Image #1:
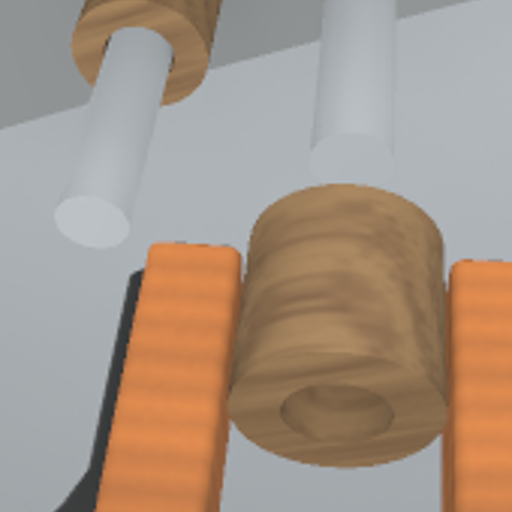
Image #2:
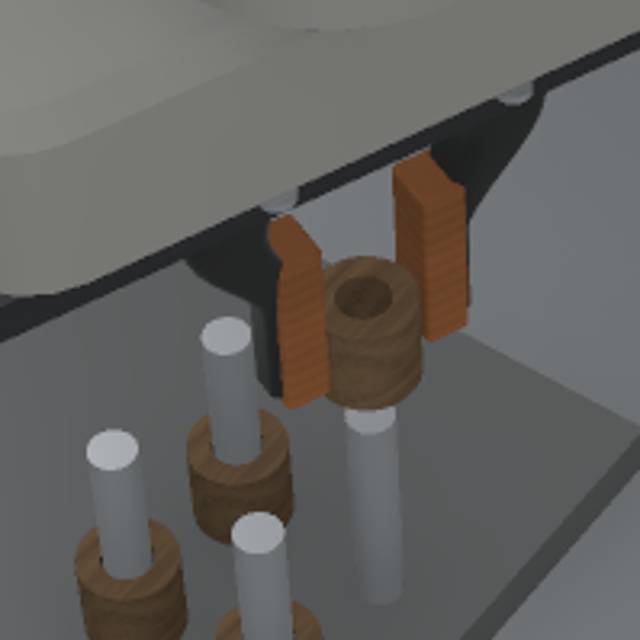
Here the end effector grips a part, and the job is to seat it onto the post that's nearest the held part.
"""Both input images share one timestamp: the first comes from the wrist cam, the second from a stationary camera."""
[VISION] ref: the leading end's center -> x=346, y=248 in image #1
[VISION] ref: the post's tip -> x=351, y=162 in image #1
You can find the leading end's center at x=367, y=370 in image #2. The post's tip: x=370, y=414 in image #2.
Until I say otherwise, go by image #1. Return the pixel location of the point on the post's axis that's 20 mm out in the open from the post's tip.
x=340, y=362
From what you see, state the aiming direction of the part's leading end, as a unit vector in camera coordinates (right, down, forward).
[0.06, -0.71, 0.70]
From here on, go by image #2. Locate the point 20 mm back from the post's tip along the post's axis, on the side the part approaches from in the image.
x=364, y=319
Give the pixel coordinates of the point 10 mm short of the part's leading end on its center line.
x=365, y=322
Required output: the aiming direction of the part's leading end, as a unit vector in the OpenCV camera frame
[0.01, 0.68, 0.74]
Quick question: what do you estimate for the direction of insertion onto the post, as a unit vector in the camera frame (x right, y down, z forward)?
[0.01, 0.68, 0.74]
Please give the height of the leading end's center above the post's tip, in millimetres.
9.4
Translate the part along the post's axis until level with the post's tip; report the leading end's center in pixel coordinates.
x=370, y=414
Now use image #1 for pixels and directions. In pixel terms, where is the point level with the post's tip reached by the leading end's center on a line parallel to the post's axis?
x=351, y=162
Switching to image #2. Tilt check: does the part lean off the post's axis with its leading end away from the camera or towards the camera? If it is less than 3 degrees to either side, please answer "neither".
neither
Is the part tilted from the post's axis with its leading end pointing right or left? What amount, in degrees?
0 degrees
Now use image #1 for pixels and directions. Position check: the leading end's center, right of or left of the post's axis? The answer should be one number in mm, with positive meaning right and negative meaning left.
0.0
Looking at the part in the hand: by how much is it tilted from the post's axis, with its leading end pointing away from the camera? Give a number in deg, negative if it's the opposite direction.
0
